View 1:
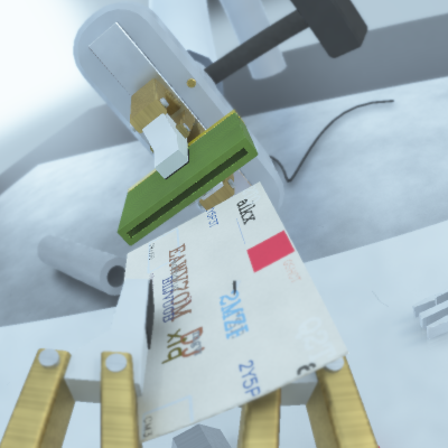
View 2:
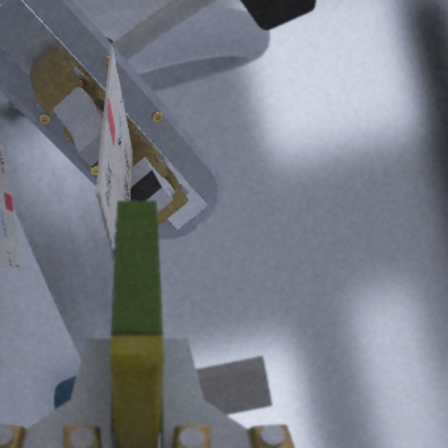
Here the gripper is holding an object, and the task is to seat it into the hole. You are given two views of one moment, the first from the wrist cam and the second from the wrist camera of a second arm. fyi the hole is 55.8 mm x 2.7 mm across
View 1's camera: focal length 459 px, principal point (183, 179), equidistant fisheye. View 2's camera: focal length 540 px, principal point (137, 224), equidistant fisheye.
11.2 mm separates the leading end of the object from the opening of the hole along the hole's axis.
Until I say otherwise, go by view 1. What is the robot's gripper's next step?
Swing the object's back end 3 degrees left, pivoting on its leading end. Roll it 8 degrees counterclockwise, as seen from its back end. Shift the object 2.5 mm left and 4.4 mm towards the camera. Then slide it straight in.
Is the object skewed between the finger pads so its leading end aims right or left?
Left
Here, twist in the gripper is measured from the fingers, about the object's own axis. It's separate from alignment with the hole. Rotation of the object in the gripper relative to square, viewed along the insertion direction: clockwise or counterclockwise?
Counterclockwise
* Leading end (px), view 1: (192, 219)
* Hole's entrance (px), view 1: (185, 194)
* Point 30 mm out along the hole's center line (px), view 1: (185, 235)
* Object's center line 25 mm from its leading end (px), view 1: (197, 255)
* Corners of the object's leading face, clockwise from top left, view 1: (130, 251), (256, 183), (257, 185), (132, 253)
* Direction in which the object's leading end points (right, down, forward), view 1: [-0.05, -0.36, 0.93]
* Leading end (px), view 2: (117, 273)
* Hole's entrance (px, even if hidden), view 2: (137, 303)
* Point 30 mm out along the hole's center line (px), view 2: (137, 227)
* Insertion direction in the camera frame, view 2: [0.00, 0.61, -0.79]
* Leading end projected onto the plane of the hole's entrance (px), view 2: (116, 305)
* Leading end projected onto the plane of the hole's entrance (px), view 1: (192, 205)
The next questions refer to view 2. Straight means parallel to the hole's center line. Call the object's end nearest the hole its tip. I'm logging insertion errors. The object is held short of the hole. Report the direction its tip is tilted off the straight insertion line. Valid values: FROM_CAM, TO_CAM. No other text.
FROM_CAM
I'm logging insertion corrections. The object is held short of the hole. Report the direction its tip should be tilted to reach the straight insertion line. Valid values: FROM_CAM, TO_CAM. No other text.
TO_CAM
